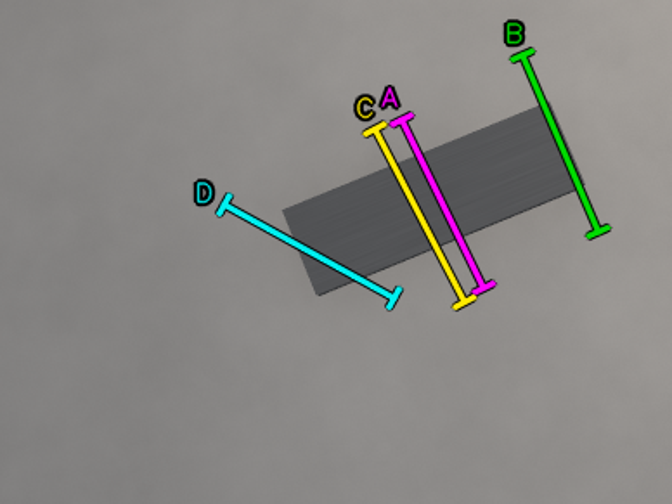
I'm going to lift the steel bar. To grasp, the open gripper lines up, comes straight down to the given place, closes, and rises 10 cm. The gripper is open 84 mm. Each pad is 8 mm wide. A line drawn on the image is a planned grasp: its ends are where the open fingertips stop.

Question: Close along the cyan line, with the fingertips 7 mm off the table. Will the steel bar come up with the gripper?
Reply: No.
